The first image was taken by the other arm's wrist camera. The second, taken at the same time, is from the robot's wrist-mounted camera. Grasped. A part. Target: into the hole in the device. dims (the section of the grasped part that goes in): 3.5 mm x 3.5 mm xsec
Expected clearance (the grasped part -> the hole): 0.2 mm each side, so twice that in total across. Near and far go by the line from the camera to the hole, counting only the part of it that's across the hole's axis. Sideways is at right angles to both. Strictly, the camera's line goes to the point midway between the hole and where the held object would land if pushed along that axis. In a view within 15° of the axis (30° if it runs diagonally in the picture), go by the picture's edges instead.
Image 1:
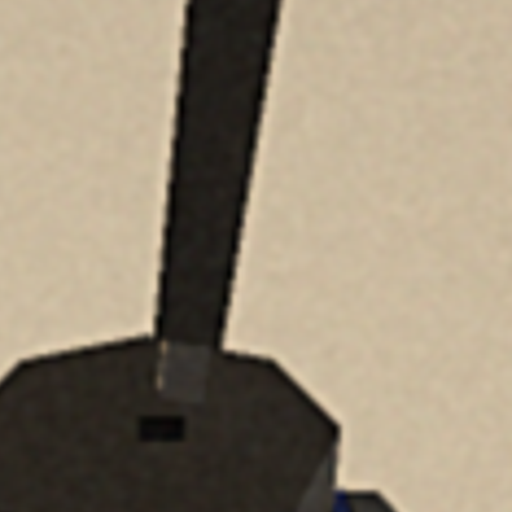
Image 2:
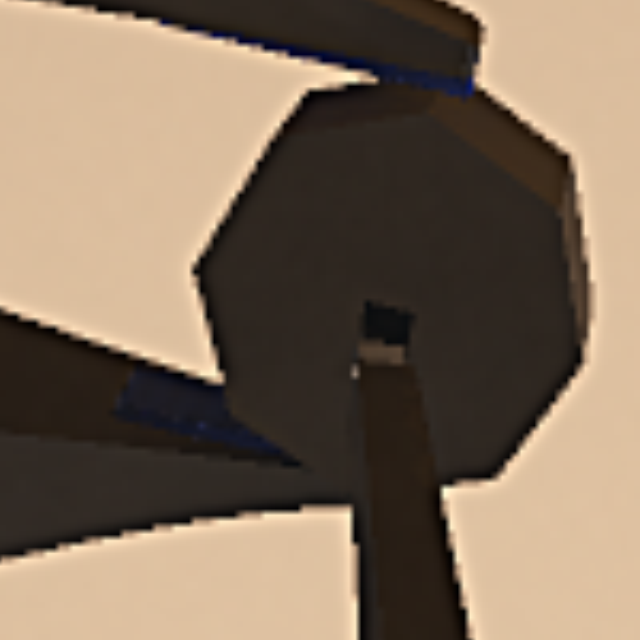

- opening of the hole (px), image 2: (385, 331)
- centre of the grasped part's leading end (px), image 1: (179, 394)

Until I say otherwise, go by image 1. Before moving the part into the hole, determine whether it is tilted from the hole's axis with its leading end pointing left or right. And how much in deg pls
left, 7°

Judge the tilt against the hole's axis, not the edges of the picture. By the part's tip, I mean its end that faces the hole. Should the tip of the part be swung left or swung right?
It should be swung right.
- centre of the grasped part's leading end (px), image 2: (376, 362)
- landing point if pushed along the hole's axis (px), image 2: (382, 348)
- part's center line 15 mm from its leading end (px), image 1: (204, 207)

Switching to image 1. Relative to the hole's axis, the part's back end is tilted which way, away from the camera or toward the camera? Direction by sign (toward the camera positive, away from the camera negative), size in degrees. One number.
-14

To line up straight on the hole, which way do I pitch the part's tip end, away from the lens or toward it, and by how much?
Away from the lens, 14°

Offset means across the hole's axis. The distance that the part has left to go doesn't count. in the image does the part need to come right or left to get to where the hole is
left

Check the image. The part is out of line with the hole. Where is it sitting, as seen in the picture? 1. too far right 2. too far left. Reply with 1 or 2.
1
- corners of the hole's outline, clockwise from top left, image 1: (137, 414), (185, 414), (186, 441), (137, 441)
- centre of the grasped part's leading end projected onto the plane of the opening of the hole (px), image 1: (179, 427)
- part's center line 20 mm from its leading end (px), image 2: (394, 503)
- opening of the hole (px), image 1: (161, 427)
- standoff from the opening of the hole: 3 mm

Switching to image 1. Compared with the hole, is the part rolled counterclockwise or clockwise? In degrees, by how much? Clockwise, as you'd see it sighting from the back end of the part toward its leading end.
Can't tell exactly from this view: probably between 21° clockwise and 13° counterclockwise. I'd look again from closer, or from another side.

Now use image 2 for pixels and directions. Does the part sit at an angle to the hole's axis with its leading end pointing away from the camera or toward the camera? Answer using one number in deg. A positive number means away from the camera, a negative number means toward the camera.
-5
